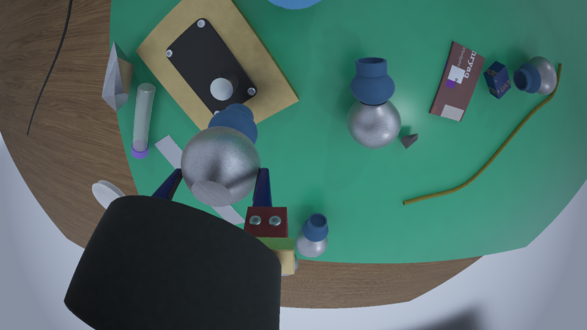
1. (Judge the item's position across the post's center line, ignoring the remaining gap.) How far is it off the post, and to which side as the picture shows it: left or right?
12.0 mm to the right
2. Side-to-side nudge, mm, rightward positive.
-12.0 mm
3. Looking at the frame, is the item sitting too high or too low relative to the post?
Too low
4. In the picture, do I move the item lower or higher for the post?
Move it higher in the picture.
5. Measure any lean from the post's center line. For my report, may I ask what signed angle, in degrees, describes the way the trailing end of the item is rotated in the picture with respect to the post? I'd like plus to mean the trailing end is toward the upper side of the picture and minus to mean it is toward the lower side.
-5°
